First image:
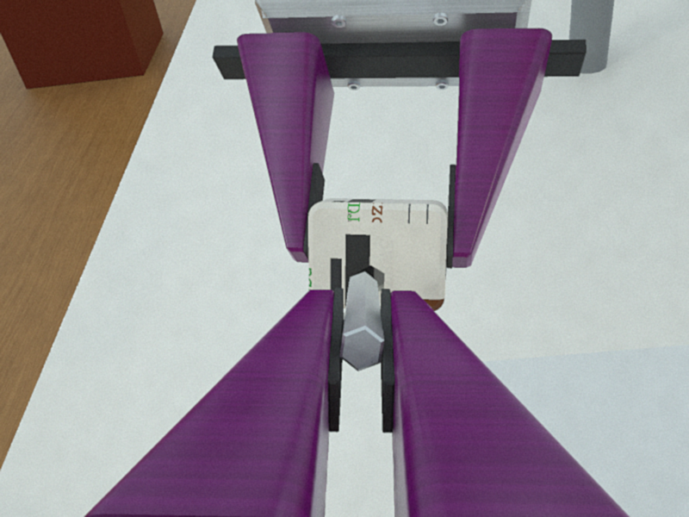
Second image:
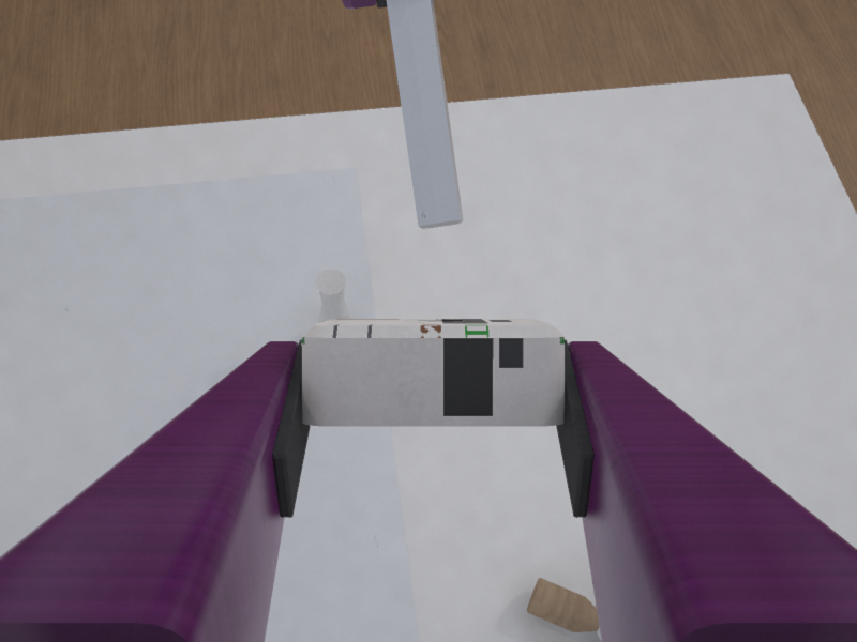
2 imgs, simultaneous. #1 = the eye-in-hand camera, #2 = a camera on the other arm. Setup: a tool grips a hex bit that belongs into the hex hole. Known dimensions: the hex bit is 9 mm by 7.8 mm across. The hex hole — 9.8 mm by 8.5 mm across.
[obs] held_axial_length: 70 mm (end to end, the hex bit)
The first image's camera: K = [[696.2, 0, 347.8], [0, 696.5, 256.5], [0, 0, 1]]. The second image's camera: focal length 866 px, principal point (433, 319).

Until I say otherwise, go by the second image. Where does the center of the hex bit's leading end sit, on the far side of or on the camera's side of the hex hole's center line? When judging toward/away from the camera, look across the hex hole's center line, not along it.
camera's side

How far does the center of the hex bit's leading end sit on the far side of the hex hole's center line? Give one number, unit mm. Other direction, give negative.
-2

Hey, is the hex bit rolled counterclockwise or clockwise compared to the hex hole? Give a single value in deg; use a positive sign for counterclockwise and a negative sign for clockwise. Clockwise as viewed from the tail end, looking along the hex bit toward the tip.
-9

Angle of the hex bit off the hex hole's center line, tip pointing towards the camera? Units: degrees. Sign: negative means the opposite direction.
-3

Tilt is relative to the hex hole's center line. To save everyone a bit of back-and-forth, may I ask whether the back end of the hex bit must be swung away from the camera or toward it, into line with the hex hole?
Away

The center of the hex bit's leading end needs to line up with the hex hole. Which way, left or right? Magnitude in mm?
0 mm

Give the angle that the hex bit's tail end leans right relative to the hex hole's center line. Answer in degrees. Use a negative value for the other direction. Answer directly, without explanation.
-8
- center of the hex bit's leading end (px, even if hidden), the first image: (362, 286)
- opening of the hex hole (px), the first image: (370, 280)
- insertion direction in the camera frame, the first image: [0.16, -0.17, 0.97]
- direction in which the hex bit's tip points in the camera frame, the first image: [0.02, -0.13, 0.99]
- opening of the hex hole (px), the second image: (440, 320)
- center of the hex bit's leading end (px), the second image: (441, 226)
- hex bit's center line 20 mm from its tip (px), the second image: (426, 116)
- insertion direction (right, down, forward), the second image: [0.00, 1.00, 0.04]
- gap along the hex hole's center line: 17 mm
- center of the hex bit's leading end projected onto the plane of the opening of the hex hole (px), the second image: (441, 320)
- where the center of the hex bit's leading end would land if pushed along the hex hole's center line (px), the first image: (370, 275)

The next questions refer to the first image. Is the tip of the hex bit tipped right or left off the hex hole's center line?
left

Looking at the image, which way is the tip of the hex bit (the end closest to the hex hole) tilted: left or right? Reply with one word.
left
